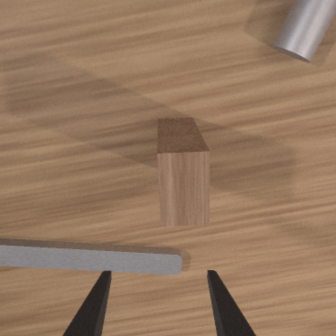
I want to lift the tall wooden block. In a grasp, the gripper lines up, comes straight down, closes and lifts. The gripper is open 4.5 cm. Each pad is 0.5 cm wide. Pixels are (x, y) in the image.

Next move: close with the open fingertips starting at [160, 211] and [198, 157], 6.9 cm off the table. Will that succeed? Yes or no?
No
